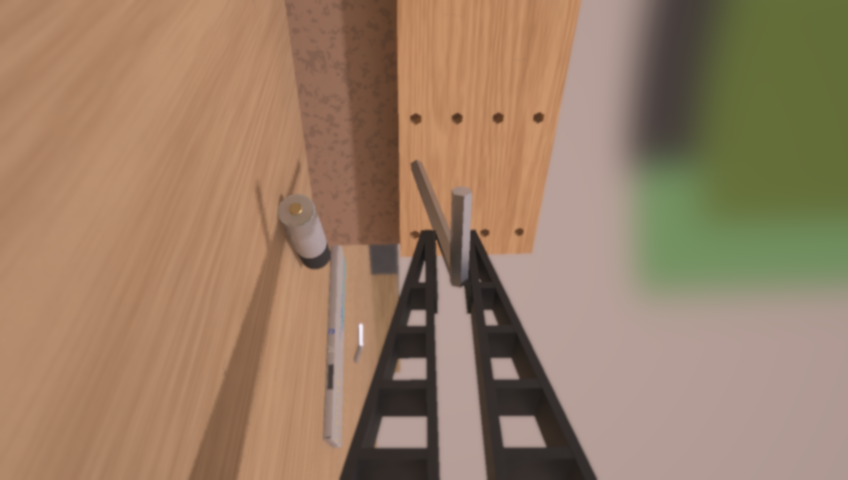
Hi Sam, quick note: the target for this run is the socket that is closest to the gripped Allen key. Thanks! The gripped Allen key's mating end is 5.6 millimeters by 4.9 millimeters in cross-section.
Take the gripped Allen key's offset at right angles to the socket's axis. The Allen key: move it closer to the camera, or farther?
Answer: Closer

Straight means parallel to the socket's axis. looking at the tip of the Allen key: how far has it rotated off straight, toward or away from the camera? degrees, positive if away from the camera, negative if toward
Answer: +3°

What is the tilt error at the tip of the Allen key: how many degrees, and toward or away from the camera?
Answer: 3° away from the camera

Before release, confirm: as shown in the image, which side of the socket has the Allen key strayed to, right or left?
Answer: Left

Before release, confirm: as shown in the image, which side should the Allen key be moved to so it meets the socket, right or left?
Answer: Right

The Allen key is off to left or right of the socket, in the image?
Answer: Left

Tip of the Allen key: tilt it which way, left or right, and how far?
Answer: 6° to the right

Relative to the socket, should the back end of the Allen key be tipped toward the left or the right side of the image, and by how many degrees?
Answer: Toward the left side, 6 degrees
